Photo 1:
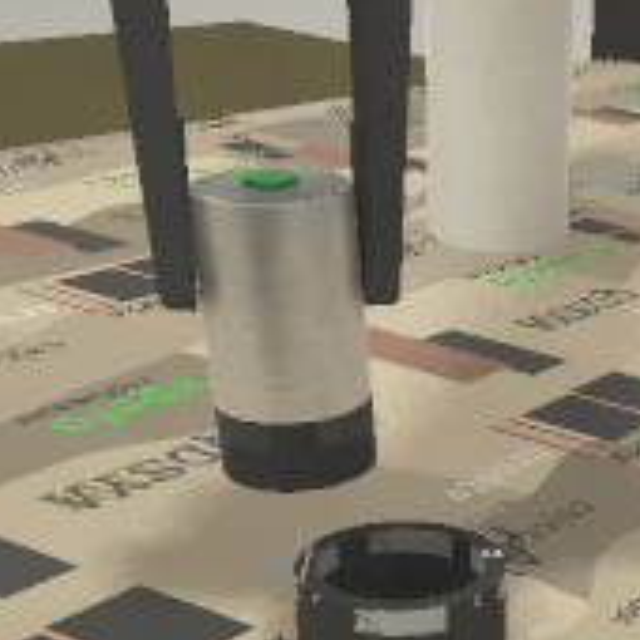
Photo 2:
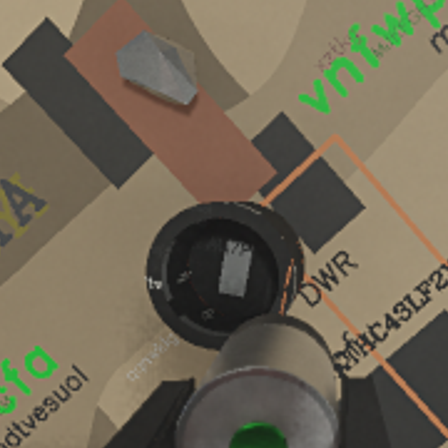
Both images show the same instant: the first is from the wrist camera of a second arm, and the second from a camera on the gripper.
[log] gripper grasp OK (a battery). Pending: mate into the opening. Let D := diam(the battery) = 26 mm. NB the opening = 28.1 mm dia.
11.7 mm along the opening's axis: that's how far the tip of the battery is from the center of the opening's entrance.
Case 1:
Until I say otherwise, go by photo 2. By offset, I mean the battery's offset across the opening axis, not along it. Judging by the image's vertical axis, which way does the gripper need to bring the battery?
Up

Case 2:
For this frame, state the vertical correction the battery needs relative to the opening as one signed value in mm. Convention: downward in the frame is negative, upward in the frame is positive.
+19.5 mm

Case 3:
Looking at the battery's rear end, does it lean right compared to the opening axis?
Yes

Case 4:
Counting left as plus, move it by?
14.2 mm

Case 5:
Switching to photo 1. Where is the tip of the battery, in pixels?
[301, 463]

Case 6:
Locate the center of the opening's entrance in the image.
[402, 563]

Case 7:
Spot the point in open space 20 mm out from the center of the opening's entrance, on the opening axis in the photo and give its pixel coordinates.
[400, 457]

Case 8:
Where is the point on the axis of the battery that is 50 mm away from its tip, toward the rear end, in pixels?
[270, 183]

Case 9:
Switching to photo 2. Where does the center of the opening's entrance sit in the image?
[220, 278]

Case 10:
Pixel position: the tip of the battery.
[276, 370]

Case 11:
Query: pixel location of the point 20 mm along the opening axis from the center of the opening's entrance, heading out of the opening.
[201, 289]

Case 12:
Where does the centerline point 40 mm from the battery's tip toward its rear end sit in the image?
[263, 427]

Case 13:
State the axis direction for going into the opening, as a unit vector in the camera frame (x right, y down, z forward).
[0.01, -0.22, 0.98]

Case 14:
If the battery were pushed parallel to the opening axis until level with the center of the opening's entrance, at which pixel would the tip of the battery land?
[281, 358]

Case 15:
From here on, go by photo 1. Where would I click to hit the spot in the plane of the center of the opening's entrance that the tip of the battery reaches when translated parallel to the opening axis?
[303, 523]

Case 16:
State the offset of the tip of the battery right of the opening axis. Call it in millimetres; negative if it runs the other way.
-16.3
